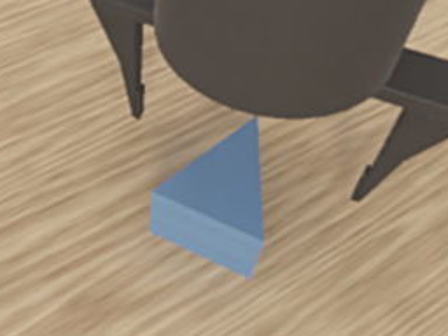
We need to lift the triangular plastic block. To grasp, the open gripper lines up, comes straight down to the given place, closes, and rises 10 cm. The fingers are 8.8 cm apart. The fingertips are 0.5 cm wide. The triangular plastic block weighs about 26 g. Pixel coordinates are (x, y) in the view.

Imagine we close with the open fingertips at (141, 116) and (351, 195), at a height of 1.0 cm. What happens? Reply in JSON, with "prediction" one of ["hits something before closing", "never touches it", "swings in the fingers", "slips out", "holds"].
{"prediction": "holds"}
